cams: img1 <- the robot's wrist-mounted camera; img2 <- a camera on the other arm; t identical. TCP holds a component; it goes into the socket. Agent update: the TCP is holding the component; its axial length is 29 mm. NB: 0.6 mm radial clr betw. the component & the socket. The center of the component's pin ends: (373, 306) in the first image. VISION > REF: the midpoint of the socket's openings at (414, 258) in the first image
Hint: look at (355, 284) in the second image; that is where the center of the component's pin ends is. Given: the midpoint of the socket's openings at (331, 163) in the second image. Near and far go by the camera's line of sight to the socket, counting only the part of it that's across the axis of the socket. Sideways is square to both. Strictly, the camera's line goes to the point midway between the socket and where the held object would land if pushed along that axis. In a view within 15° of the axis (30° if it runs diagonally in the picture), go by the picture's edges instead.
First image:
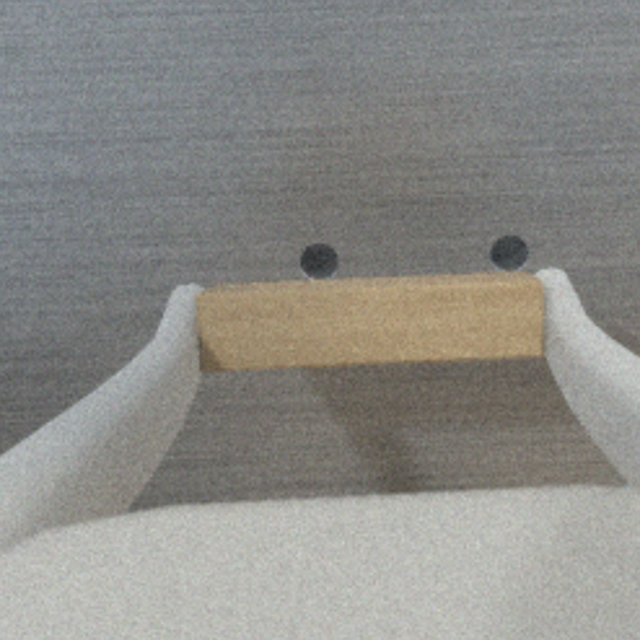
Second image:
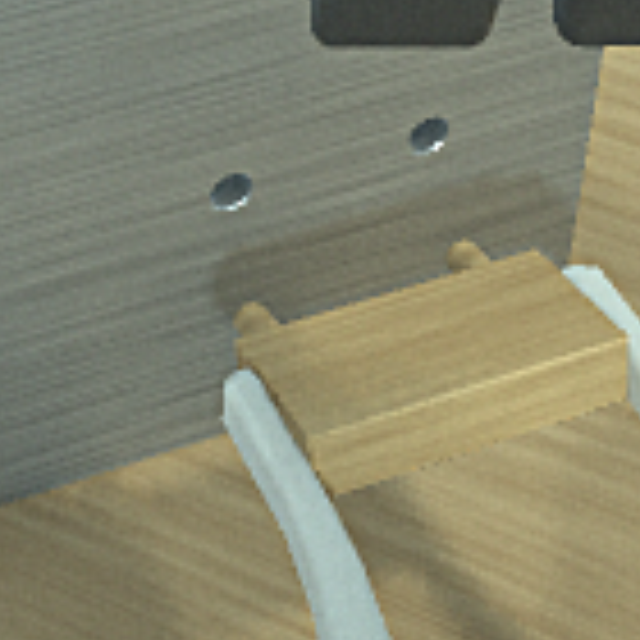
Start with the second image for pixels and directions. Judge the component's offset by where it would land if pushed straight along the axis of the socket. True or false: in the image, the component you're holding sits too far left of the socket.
True
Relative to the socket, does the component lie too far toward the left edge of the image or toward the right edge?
It lies too far toward the left edge.
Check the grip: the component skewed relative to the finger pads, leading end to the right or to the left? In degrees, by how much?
1 degree right
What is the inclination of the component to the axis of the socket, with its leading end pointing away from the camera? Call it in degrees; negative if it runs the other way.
13
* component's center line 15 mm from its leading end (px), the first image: (372, 316)
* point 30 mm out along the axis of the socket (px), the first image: (425, 329)
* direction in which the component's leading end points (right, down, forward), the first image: [-0.04, -0.11, 0.99]
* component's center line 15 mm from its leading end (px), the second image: (414, 350)
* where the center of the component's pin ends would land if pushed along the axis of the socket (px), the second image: (286, 179)
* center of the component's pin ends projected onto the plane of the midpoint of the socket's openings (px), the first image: (371, 263)
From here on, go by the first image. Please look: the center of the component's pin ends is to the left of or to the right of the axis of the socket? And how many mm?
6.0 mm left
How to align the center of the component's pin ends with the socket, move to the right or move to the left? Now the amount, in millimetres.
6.0 mm right
